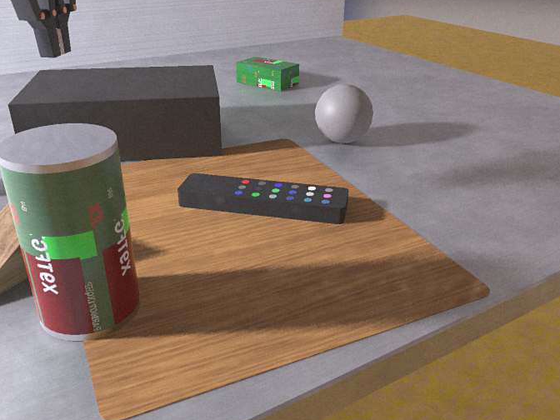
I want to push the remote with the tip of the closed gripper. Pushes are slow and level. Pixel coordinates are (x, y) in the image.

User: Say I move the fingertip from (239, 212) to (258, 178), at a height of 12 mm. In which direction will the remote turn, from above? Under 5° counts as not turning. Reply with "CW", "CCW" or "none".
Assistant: CW
